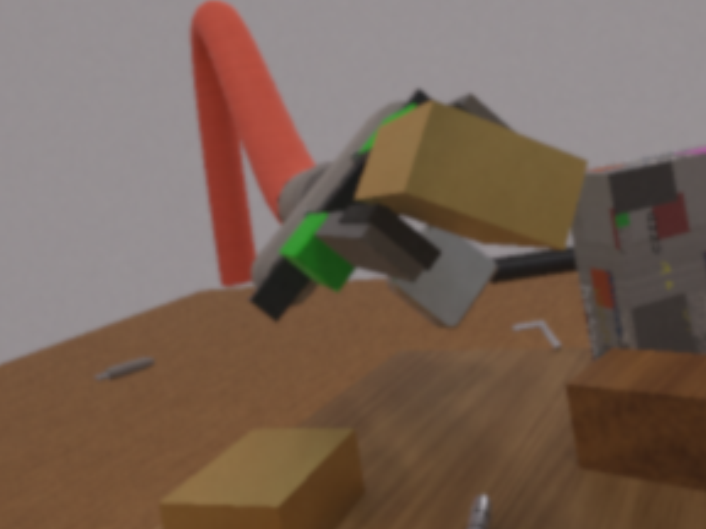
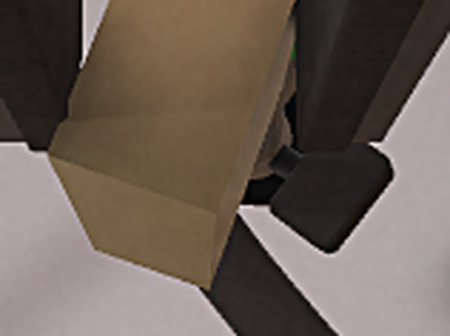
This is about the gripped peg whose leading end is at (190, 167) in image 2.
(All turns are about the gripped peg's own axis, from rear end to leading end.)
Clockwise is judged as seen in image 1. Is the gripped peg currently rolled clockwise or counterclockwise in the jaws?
counterclockwise
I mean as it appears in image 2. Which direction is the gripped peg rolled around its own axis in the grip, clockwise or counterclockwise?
clockwise
